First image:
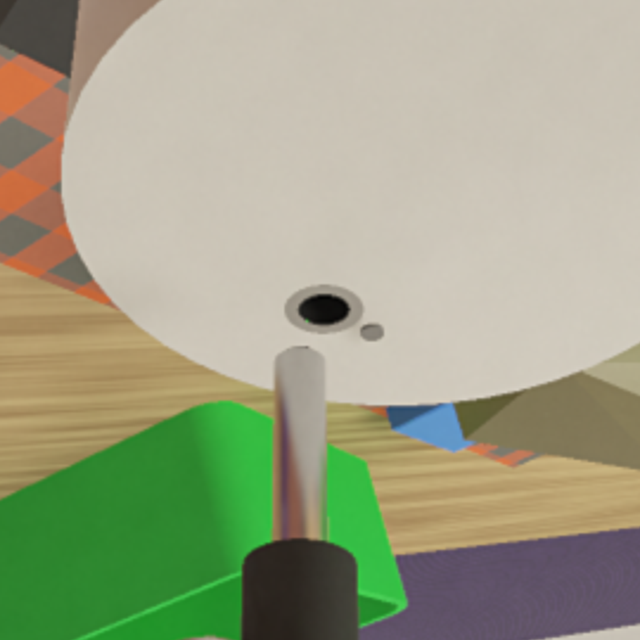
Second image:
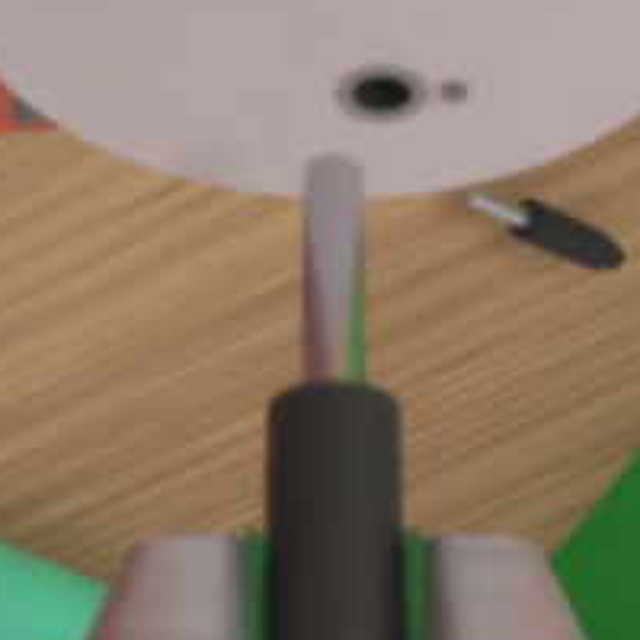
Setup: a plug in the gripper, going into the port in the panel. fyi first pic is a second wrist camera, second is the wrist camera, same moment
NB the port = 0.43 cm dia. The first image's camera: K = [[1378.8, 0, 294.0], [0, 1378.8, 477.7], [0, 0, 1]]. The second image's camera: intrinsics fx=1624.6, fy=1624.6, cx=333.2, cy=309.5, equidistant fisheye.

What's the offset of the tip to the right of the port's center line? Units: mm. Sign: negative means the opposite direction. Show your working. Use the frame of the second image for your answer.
Tip at [333, 165], port at [381, 93]
Gap along the axis ≈ 6.6 mm
Pushed straight in, it lands at [333, 86]
Its miss has a component of 48.0 px to the left
Scale that way ≈ 14.71 px/mm
Offset = 48.0 / 14.71 = 3.3 mm
So: -3.3

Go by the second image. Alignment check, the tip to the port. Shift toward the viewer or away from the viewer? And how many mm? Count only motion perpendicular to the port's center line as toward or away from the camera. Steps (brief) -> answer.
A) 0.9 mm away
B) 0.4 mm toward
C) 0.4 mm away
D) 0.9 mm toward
The second image: tip at [333, 165], port at [381, 93]
The first image: tip at [299, 356], port at [324, 309]
Let g be the gap along the axis, d the offset away from the second image's camera, and s the offset to the right in the second image
s ≈ -3.3 mm
In the second image it looks 4.6 mm out along the axis: 0.79 g + 0.62 d + 0.01 s = 4.6
In the first image it looks -1.9 mm across the axis (right is positive): -0.66 d + 0.75 s = -1.9
Solving: g = 6.5 mm, d = -0.9 mm
So: A

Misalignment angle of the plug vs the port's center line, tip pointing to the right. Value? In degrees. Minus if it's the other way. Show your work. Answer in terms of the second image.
Tip at [333, 165]
30 mm back along its center line: [333, 600]
If it were straight, that would be at [333, 600]
The difference has a component of 0.0 px to the left
At about 17.68 px/mm, that's 0.0 / 17.68 = 0.0 mm
Its tail end leans asin(0.0 / 30) = 0° that way
So: 0
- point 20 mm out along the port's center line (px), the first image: [326, 526]
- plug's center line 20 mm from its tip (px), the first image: [299, 590]
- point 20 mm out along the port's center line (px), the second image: [387, 350]
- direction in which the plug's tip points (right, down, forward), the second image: [0.00, -0.86, 0.51]
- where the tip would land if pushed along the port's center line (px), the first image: [299, 288]

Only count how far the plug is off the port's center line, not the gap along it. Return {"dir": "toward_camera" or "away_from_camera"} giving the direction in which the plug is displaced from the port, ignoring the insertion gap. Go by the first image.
{"dir": "toward_camera"}
